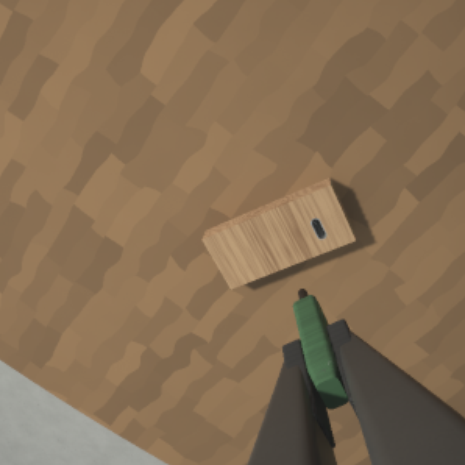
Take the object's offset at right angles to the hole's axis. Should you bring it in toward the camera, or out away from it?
Out away from it

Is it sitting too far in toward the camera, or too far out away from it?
Too far in toward the camera

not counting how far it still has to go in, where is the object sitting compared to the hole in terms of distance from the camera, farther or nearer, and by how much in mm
nearer, 10.1 mm

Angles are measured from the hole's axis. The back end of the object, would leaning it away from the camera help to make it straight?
Yes

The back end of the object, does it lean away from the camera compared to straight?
No

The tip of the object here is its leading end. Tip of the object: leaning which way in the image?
Left

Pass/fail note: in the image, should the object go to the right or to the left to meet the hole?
To the right

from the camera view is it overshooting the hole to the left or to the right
to the left

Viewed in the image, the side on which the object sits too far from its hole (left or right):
Left
